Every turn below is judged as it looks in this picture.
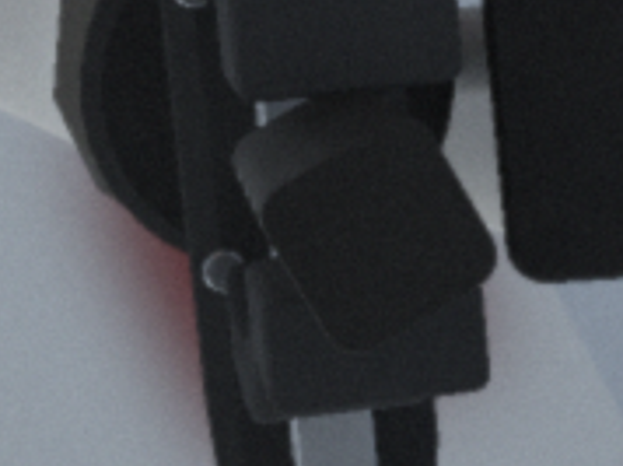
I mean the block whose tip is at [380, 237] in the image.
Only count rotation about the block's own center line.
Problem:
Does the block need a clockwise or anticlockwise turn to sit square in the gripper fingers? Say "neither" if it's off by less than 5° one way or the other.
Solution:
clockwise
